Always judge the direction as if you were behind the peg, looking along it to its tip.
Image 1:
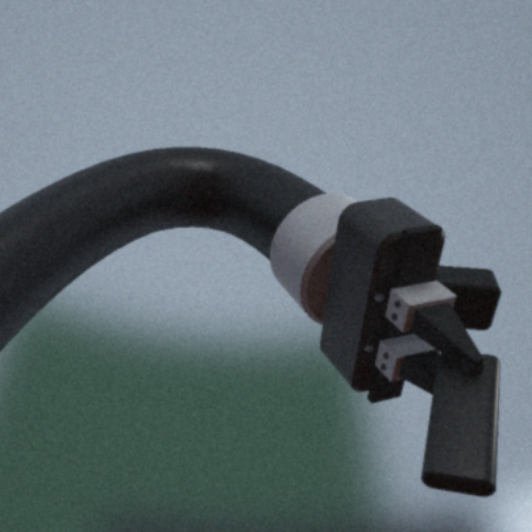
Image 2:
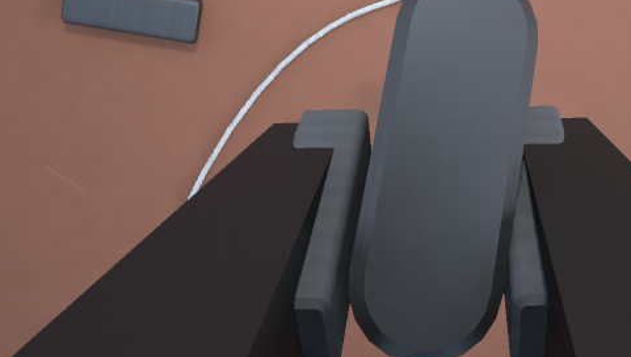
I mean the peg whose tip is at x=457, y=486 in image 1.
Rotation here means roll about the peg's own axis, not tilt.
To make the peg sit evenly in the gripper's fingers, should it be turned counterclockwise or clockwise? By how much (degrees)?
counterclockwise, 10 degrees
